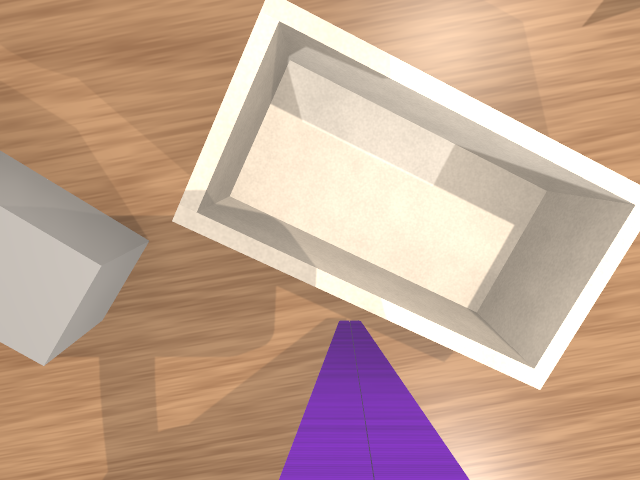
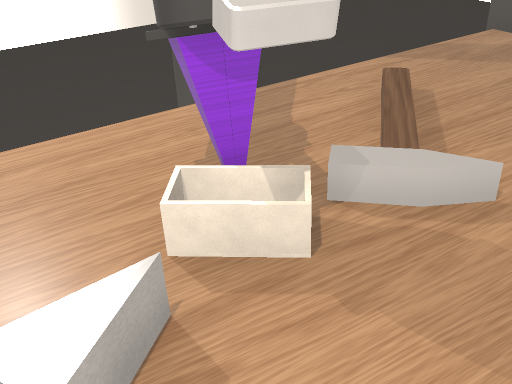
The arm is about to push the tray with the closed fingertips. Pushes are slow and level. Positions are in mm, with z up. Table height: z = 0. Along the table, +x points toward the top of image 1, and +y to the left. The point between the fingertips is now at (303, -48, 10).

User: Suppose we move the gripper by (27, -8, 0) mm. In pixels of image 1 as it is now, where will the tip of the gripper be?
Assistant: (380, 235)

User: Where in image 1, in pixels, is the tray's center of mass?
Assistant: (396, 197)

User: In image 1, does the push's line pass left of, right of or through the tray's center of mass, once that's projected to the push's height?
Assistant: Through it

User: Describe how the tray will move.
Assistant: It slides along with almost no turn.

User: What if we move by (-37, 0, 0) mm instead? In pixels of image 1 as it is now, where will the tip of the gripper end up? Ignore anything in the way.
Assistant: (347, 436)

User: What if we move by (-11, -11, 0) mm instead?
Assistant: (386, 358)
